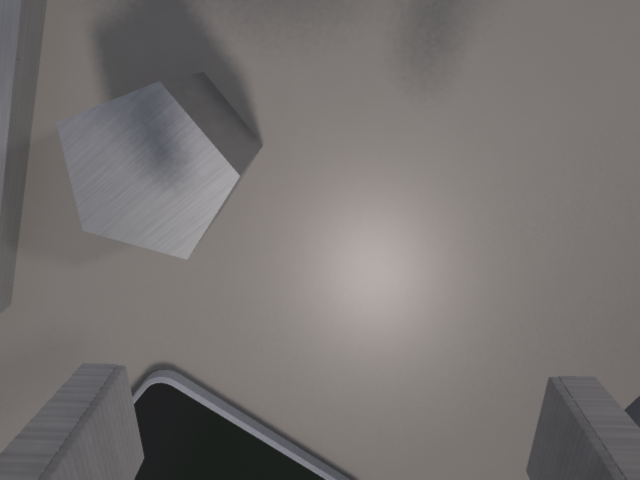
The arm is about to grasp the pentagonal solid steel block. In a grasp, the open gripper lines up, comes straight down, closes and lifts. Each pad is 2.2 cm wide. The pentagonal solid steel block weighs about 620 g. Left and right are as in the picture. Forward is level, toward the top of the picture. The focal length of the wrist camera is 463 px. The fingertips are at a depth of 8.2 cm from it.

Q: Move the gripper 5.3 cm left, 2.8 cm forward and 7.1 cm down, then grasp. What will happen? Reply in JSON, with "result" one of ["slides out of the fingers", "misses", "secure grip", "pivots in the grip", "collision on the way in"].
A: {"result": "secure grip"}

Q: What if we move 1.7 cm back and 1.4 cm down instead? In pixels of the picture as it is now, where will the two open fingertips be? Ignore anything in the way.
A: (174, 424) and (495, 434)
